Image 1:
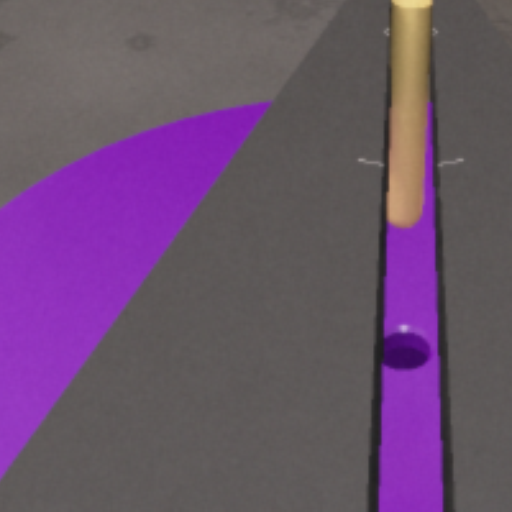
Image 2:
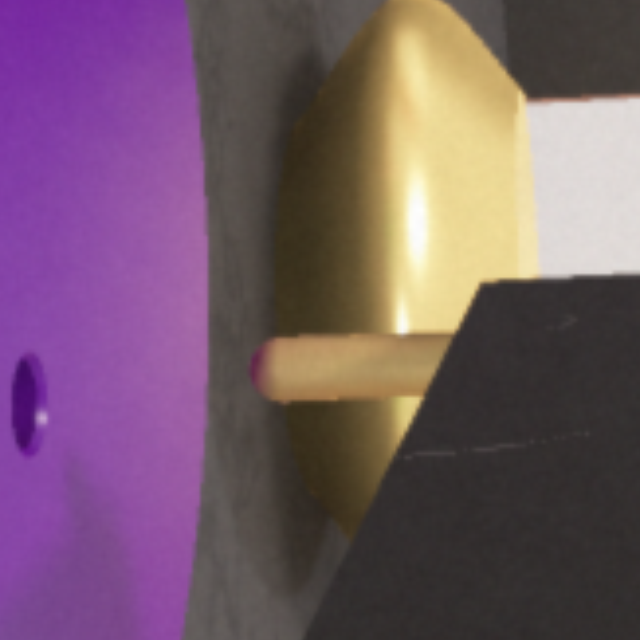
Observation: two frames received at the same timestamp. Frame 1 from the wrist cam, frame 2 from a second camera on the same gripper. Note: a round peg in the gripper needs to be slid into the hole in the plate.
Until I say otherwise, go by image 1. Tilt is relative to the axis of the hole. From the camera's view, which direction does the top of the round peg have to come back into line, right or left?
Left

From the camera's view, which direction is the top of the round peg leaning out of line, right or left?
Right

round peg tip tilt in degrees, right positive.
-2

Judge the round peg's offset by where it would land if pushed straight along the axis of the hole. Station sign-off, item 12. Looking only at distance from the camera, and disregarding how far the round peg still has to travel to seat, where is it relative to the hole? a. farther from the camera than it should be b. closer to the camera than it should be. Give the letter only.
a

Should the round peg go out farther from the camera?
No

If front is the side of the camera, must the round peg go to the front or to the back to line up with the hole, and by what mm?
To the front, 3 mm.

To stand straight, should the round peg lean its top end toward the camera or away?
toward

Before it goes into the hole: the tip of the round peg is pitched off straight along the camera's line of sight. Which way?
Toward the lens

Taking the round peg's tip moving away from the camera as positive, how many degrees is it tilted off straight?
-3°
